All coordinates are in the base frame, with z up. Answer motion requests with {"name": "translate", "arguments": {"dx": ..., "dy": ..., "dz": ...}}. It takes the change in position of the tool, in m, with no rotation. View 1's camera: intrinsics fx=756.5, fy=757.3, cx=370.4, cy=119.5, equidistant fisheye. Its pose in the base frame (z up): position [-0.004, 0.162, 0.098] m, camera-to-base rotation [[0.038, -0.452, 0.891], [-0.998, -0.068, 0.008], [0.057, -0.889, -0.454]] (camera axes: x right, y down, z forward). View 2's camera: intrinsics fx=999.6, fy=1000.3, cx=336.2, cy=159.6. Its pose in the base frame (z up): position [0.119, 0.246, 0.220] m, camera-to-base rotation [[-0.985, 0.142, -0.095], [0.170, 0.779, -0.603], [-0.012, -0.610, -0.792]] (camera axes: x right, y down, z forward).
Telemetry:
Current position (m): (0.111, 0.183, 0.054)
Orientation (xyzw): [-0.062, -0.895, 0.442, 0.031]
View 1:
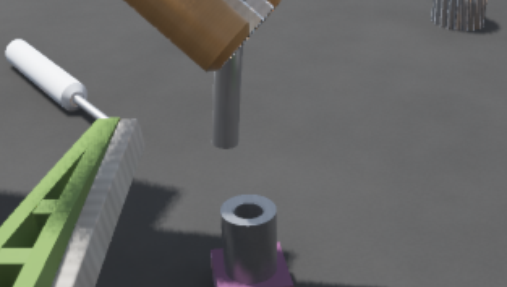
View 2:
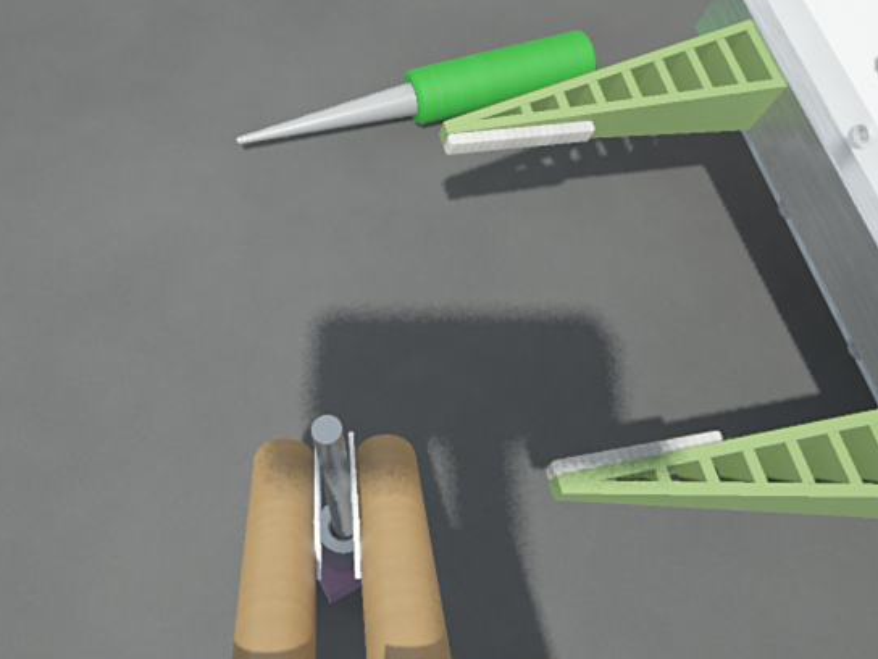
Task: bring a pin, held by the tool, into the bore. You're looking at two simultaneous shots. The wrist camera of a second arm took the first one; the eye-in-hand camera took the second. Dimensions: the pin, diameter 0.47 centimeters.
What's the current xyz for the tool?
(0.111, 0.183, 0.054)

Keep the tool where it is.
{"name": "translate", "arguments": {"dx": 0.000, "dy": 0.000, "dz": 0.000}}

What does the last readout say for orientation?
[-0.062, -0.895, 0.442, 0.031]
